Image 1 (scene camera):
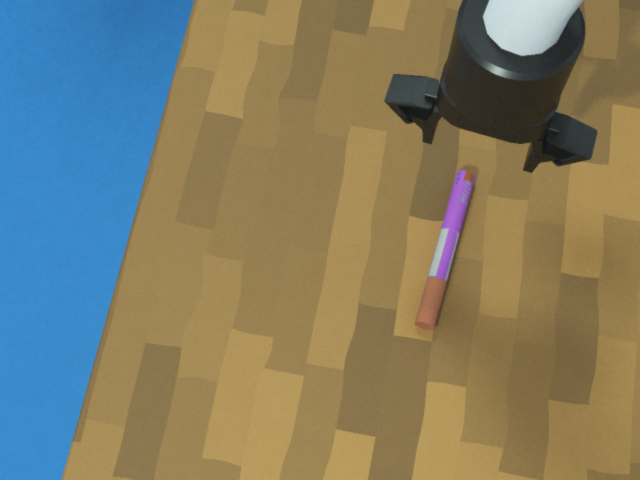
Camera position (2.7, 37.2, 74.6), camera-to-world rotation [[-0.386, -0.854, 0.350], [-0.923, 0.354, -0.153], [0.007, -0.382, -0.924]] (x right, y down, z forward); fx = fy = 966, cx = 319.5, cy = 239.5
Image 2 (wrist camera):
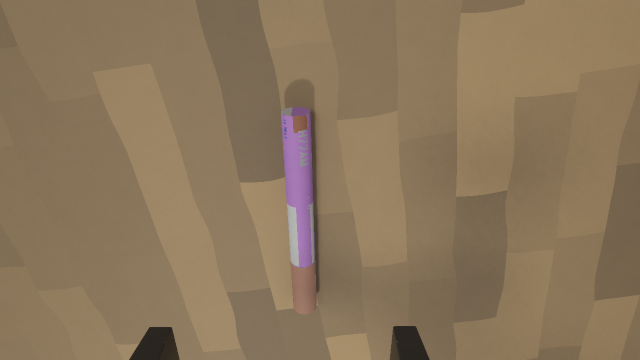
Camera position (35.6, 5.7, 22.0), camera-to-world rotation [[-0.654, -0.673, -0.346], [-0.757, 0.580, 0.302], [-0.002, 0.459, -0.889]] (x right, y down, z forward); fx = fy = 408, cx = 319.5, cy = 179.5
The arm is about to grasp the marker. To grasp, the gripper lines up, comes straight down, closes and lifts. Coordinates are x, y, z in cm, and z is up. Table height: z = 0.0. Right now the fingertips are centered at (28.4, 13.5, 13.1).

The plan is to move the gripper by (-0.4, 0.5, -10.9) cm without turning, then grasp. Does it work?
No.

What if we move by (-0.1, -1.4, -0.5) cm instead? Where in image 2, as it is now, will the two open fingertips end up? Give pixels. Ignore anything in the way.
(214, 319) and (427, 318)

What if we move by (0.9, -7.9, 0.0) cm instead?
(357, 185) and (628, 183)

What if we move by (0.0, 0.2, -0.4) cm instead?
(177, 342) and (383, 342)
